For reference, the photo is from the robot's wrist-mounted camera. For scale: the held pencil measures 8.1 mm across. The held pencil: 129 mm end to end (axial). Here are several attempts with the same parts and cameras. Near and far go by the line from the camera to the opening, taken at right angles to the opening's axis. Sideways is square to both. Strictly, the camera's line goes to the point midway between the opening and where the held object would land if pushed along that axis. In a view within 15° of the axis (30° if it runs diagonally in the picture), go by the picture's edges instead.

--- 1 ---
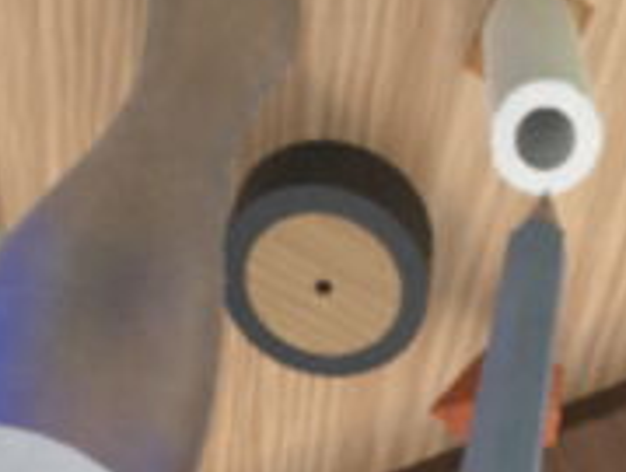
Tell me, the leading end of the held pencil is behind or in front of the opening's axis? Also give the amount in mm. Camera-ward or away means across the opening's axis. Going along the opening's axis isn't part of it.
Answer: 2.7 mm behind
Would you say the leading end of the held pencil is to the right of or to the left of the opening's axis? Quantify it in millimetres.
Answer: 0.7 mm left
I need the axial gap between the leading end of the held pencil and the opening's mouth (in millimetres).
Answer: 11.2

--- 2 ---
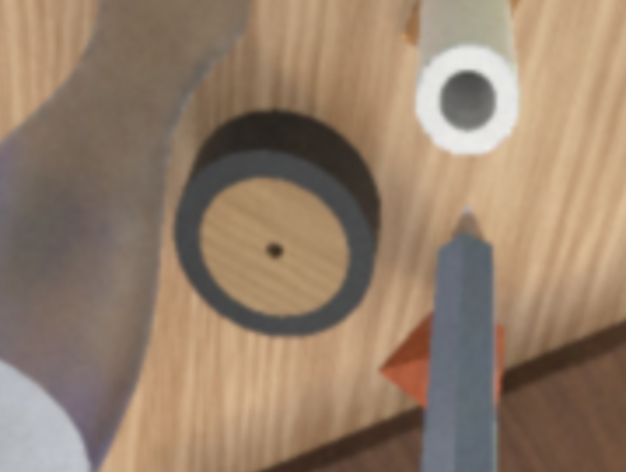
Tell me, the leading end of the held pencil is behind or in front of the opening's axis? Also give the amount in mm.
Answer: 4.9 mm behind
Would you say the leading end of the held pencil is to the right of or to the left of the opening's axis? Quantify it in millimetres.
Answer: 0.4 mm left
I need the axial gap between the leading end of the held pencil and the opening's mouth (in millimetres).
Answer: 28.0

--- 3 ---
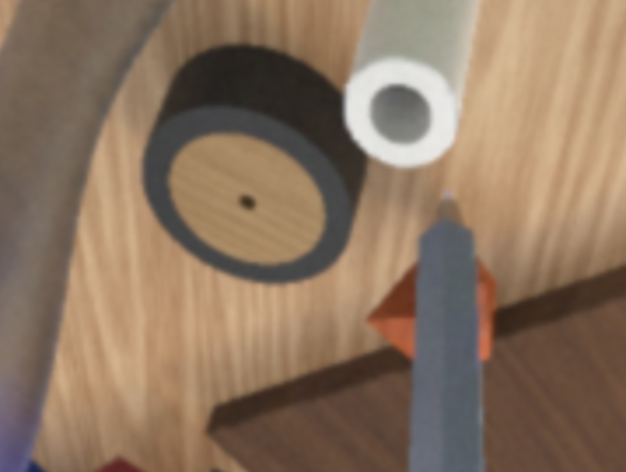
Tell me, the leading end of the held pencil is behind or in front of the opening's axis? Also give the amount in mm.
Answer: 3.5 mm behind
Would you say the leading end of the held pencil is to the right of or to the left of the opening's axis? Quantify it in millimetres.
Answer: 8.5 mm right
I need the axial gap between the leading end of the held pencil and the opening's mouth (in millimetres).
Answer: 9.3

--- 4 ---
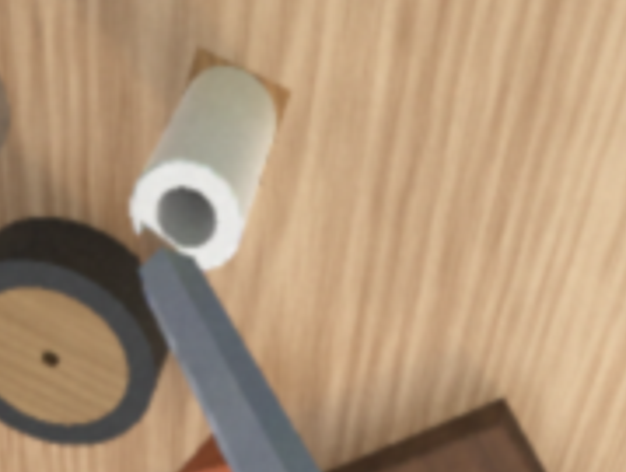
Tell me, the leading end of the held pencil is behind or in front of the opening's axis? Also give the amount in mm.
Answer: 2.0 mm in front
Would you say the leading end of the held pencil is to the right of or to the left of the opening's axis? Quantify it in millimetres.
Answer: 5.0 mm left
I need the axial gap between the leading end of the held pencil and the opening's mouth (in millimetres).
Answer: 14.4

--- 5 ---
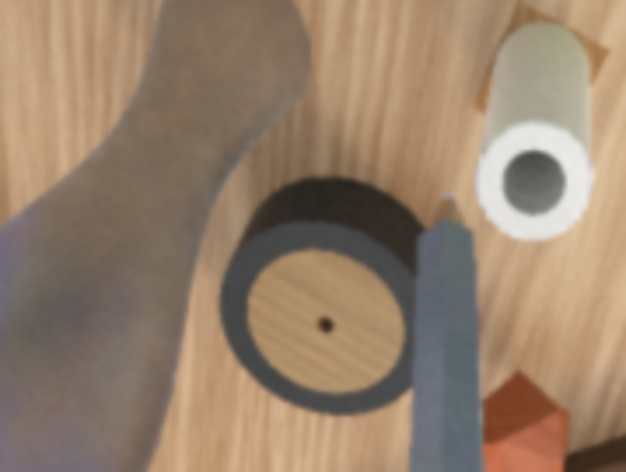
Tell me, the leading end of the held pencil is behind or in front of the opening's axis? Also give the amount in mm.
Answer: 2.8 mm behind
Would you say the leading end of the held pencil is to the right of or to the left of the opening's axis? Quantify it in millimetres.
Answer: 11.6 mm left
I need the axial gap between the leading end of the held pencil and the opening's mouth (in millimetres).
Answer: 0.7

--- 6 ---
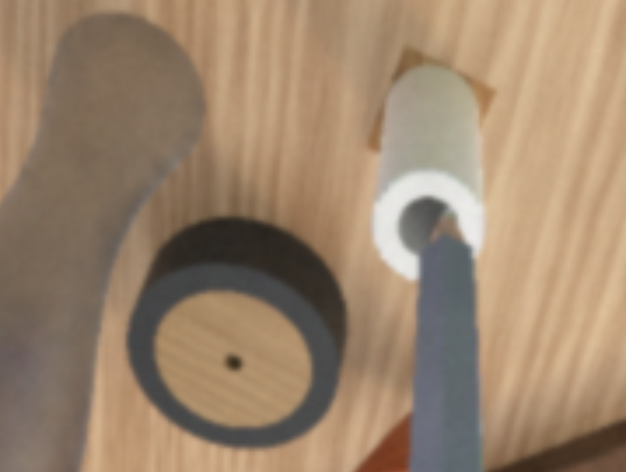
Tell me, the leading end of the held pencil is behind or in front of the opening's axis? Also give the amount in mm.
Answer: 3.4 mm in front
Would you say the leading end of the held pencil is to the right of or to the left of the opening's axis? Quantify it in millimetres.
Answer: 2.7 mm right
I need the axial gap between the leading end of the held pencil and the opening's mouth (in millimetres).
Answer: 1.9

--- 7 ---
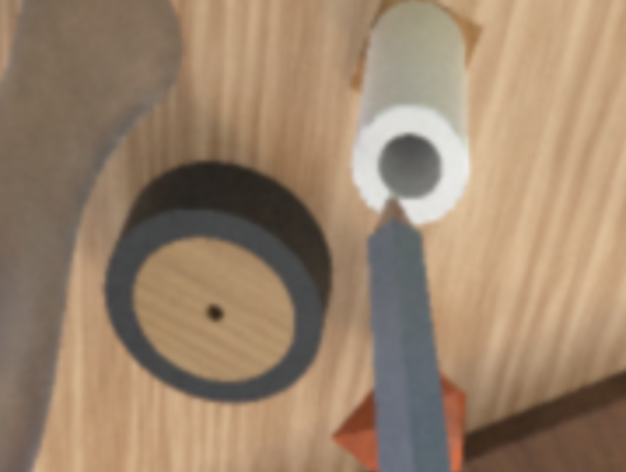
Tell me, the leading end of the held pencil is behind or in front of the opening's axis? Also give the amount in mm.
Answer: 3.2 mm behind
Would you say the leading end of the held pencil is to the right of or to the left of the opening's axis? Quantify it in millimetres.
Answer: 2.4 mm left
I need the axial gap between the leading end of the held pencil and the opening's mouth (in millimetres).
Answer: 1.7

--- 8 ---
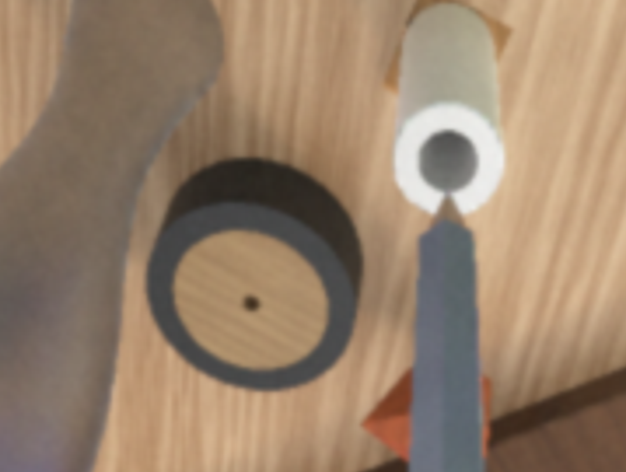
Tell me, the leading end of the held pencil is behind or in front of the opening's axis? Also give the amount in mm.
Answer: 0.0 mm
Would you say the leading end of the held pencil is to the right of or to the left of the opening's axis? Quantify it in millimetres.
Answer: 0.0 mm
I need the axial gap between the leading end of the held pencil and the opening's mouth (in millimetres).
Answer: 11.1
